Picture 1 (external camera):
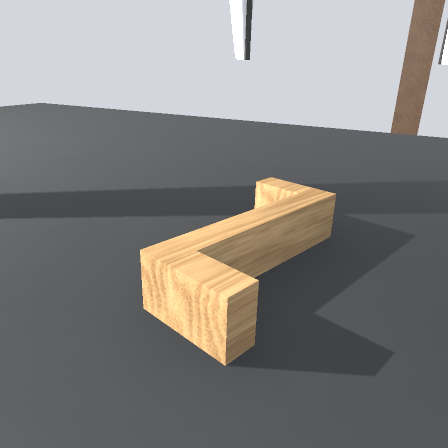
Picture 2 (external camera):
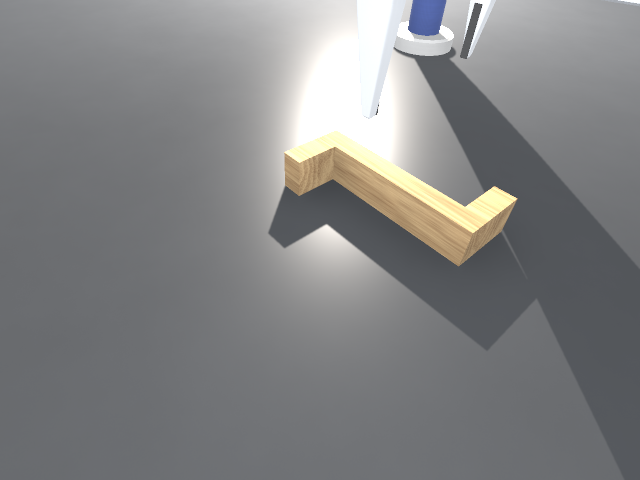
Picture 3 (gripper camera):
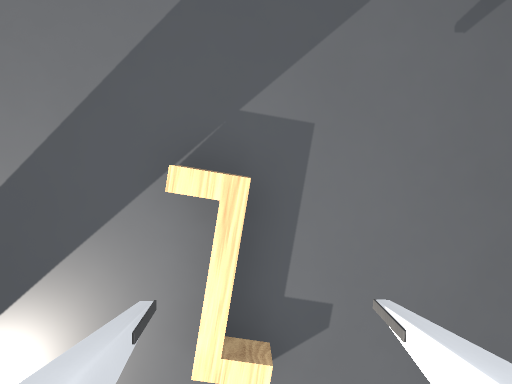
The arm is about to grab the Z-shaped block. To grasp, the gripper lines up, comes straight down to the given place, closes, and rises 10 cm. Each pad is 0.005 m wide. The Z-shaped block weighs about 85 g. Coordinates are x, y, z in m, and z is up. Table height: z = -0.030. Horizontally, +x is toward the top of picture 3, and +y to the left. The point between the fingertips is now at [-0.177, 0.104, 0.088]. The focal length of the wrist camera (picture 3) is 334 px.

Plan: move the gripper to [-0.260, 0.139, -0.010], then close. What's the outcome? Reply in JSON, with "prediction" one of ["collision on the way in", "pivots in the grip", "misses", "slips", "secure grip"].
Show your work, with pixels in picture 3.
Open fingertips: [146, 358] and [277, 357]
Their height above the table: 0.020 m
Way in: clear.
The fingers overlap it by 0.012 m from their tips.
Width at the pads: 0.059 m
Once gripped, the pads press on it about 5° from head-on.
Weight: about 85 g
Center of mass: [221, 273], 0.065 m horizontally from the middle of where it's gripped
The pads can hold that.
Answer: {"prediction": "secure grip"}
